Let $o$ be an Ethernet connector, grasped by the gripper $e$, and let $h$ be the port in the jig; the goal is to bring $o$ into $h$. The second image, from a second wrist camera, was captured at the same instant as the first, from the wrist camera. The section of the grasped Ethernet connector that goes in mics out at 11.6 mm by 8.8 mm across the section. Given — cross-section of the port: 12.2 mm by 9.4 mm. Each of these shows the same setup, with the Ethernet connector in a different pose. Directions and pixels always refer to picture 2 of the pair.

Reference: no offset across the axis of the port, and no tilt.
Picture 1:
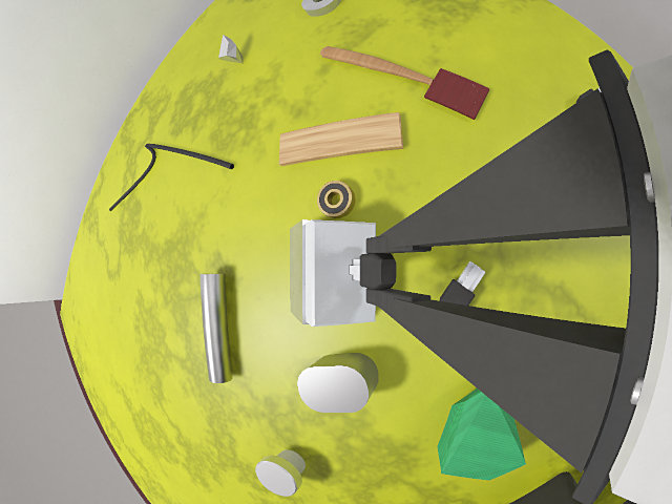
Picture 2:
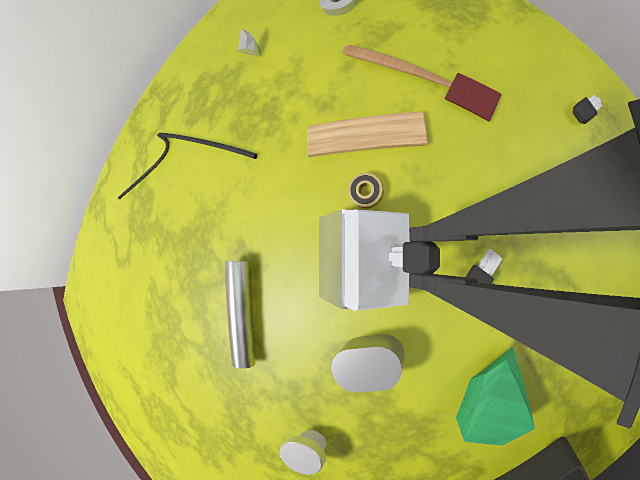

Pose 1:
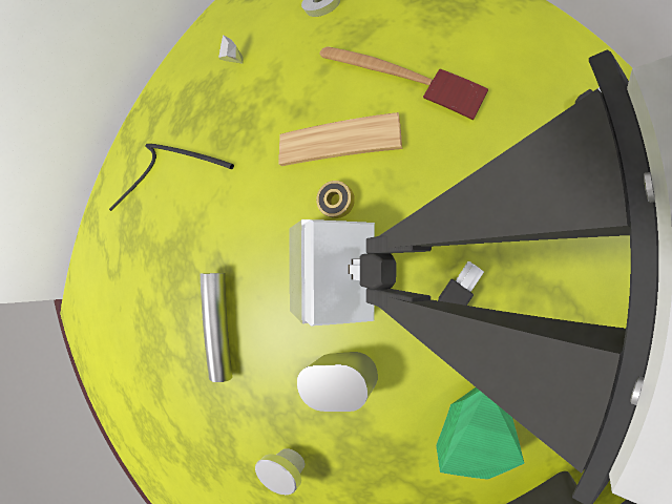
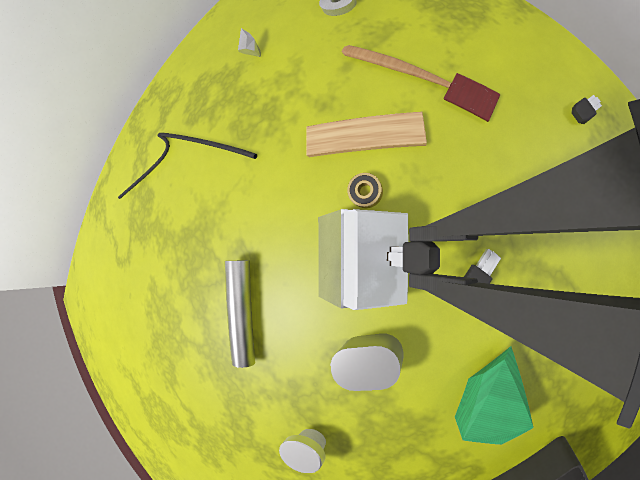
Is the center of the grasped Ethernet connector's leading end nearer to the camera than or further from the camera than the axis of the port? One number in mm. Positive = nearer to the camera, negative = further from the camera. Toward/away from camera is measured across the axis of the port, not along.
0

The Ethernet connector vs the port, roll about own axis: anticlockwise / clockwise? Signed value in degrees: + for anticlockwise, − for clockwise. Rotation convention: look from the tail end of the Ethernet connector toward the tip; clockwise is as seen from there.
0
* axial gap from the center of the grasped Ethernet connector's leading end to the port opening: 1 mm

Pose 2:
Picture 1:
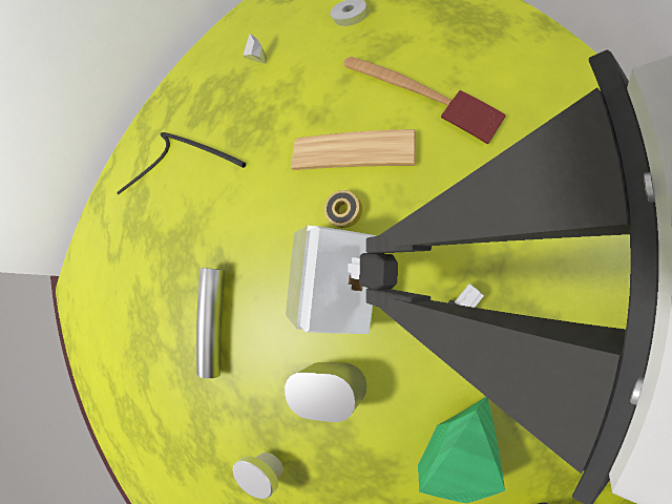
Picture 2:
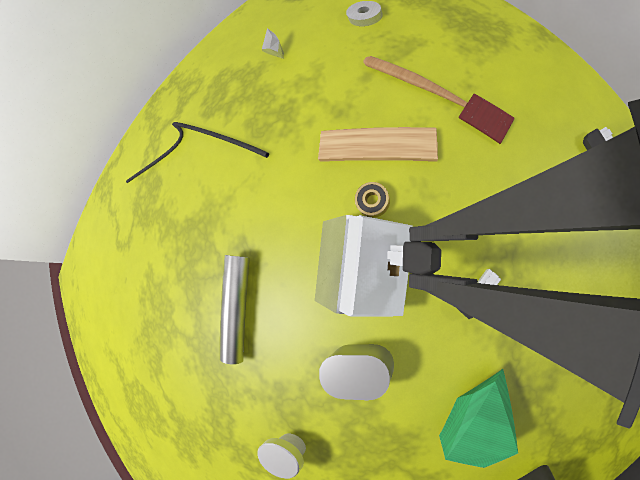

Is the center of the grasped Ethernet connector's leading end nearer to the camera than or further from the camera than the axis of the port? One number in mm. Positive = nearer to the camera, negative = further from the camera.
2

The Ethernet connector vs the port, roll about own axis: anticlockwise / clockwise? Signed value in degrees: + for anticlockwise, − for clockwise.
7
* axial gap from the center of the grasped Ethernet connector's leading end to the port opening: 1 mm

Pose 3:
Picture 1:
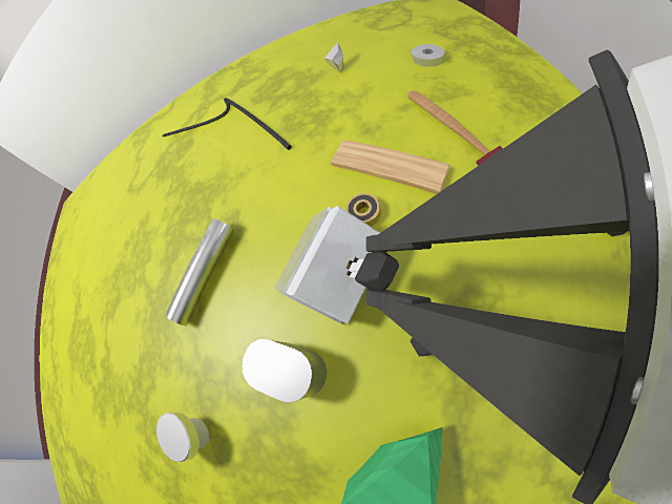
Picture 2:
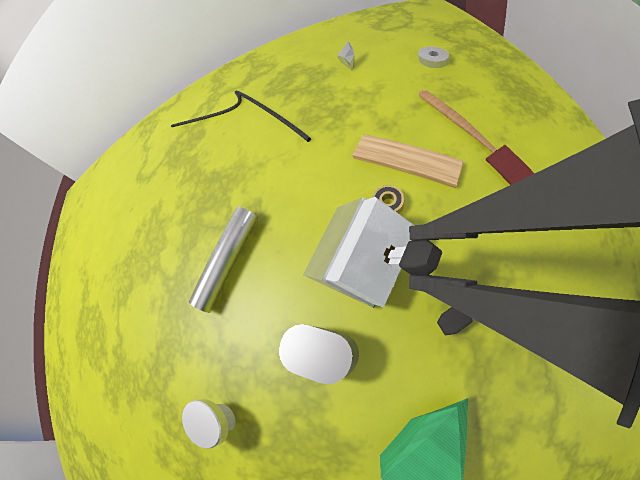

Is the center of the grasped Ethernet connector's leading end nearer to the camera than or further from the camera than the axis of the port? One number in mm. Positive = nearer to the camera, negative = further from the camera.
1

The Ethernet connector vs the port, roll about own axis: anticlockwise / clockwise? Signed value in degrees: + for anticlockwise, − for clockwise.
-1
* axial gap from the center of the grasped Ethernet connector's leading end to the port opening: 6 mm

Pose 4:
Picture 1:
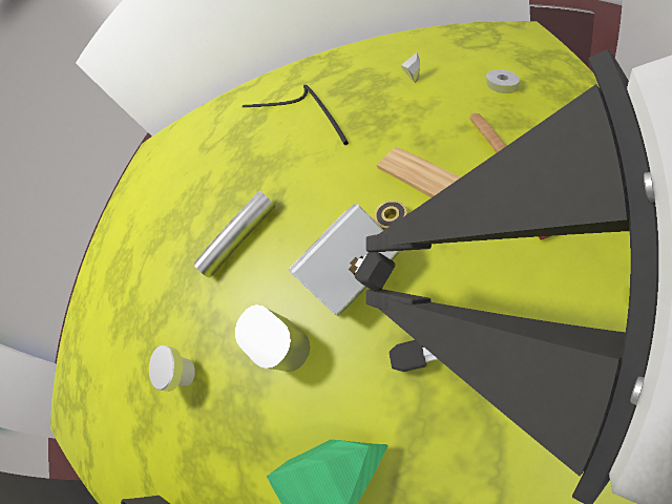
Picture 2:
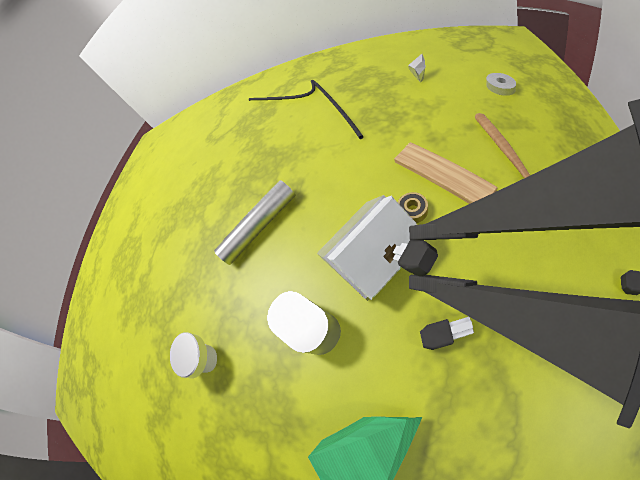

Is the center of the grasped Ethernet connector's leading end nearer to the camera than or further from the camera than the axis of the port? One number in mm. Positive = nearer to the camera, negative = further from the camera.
-1

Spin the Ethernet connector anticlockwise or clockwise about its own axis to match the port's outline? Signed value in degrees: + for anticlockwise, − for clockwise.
-14
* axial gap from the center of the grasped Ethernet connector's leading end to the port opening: 12 mm
